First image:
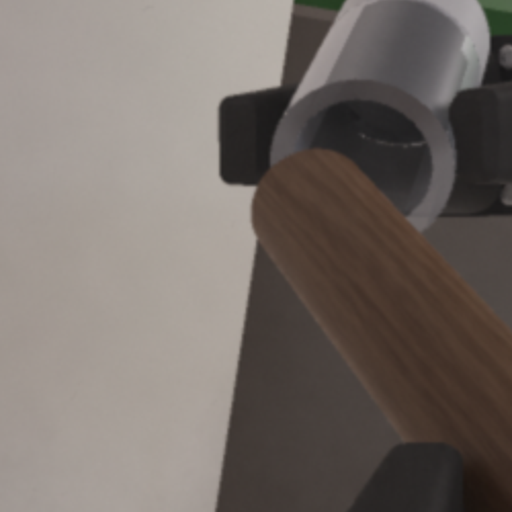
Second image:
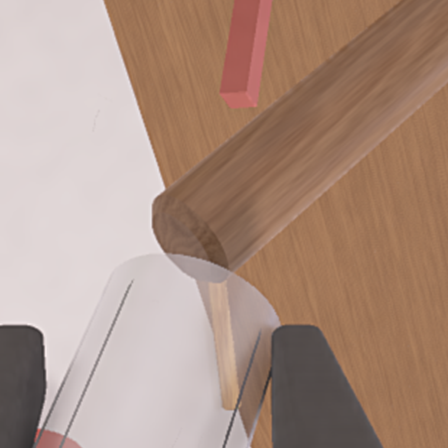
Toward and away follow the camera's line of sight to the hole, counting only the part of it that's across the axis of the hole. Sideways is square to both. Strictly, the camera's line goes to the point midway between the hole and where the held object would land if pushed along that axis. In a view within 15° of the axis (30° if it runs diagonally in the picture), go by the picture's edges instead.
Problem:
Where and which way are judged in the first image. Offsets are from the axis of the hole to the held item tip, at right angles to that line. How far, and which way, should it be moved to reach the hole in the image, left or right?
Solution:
5.6 mm right
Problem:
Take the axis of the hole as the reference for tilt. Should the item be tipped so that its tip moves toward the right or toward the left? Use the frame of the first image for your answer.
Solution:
Its tip should move toward the right.
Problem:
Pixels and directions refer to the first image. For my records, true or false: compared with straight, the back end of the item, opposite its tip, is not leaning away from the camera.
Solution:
True
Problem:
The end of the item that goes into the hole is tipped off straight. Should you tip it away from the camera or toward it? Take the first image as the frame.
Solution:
toward
